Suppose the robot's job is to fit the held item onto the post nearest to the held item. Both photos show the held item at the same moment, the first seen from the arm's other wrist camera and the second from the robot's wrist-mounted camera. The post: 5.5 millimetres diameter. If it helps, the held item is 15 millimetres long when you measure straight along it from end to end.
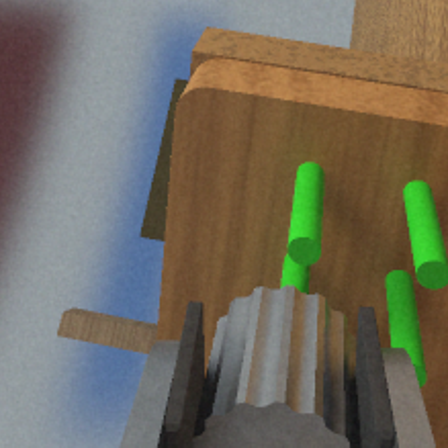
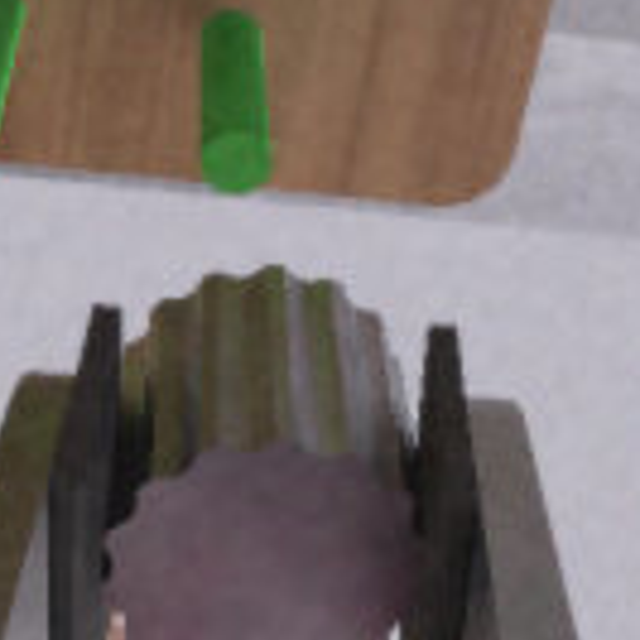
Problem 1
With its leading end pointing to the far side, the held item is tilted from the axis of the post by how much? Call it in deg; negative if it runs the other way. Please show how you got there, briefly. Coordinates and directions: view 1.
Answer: If it were straight, the held item would be seen about 48° from end-on
It's seen about 48° from end-on
Its rear end leans 48 - 48 = 0°
Answer: 0
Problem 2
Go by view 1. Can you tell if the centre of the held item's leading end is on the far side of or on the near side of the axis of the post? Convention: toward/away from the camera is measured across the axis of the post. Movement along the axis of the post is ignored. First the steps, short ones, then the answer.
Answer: View 1: leading end at (285, 343), post at (304, 251)
View 2: leading end at (259, 384), post at (236, 163)
Let g be the gap along the axis, d the offset away from view 1's camera, and s the offset to the right in view 1
s ≈ -1.4 mm
In view 1 it looks 10.9 mm out along the axis: 0.66 g + 0.75 d + 0.01 s = 10.9
In view 2 it looks 13.9 mm out along the axis: 0.53 g - 0.84 d - 0.12 s = 13.9
Solving: g = 20.5 mm, d = -3.4 mm
Answer: Near side
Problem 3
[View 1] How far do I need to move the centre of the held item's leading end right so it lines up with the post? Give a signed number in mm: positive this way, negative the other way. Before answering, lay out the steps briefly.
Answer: Leading end at (285, 343), post at (304, 251)
Gap along the axis ≈ 20.5 mm
Pushed straight on, it lands at (297, 232)
Its miss has a component of 8.4 px left
Scale that way ≈ 6.14 px/mm
Offset = 8.4 / 6.14 = 1.4 mm
Answer: 1.4
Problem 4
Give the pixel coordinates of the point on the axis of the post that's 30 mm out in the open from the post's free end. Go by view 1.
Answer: (287, 442)
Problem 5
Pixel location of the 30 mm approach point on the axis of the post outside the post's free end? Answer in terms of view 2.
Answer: (249, 448)
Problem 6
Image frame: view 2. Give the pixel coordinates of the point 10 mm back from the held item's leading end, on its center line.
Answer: (264, 503)
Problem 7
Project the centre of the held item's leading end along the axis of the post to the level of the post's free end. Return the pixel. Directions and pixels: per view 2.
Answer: (249, 202)
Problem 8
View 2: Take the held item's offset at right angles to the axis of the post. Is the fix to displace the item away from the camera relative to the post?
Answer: No
